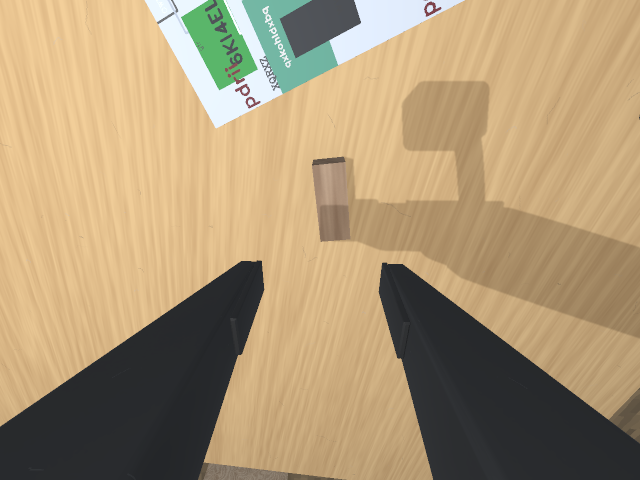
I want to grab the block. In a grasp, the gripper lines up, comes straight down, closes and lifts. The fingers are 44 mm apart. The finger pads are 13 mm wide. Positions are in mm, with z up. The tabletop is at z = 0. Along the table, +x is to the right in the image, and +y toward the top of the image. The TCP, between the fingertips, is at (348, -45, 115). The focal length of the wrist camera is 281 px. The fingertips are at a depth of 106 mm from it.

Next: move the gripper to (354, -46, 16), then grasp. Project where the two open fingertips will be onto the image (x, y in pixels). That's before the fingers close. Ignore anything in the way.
(301, 201) and (364, 202)

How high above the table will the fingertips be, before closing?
16 mm

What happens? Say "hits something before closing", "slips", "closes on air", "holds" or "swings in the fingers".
holds

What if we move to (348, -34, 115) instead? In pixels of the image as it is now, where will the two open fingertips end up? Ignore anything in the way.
(260, 250) and (382, 252)

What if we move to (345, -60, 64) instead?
(278, 249) and (356, 250)
